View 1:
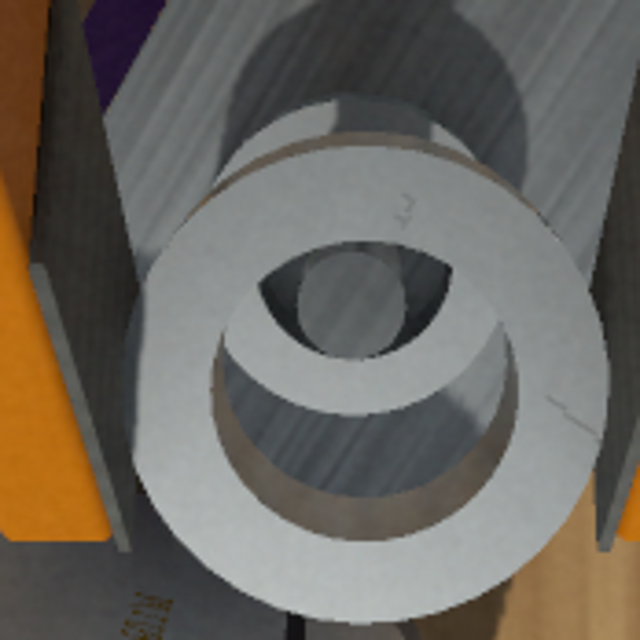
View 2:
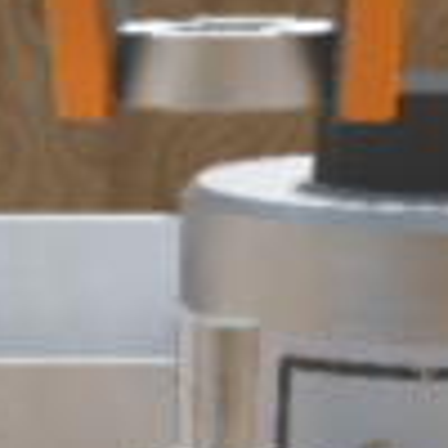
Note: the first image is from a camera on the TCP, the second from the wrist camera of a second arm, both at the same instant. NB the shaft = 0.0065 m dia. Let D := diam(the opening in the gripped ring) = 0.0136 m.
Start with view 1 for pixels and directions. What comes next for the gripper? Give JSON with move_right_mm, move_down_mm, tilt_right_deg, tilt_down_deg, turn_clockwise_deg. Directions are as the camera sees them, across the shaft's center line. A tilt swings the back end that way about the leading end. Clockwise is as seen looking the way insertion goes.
{"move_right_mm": -0.9, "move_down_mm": 1.5, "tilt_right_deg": 0, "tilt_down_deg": 0, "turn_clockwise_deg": 0}
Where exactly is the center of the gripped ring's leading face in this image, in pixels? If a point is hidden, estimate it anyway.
(364, 361)
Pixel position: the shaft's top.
(351, 306)
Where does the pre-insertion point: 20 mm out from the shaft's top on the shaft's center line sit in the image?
(347, 380)
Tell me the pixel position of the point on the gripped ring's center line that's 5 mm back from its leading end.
(364, 385)
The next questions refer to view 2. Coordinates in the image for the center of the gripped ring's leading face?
(225, 100)
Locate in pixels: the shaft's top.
(227, 321)
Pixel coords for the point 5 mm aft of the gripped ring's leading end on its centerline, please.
(227, 49)
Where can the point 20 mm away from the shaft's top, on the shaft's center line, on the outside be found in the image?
(234, 125)
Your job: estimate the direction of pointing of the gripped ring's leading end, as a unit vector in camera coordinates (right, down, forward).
[0.02, 0.95, 0.32]
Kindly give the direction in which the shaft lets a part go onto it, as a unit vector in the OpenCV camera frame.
[0.01, 0.95, 0.32]
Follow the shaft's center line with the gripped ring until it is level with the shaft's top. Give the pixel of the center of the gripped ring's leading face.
(217, 323)
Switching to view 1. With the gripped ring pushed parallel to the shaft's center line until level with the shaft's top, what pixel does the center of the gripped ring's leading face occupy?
(365, 281)
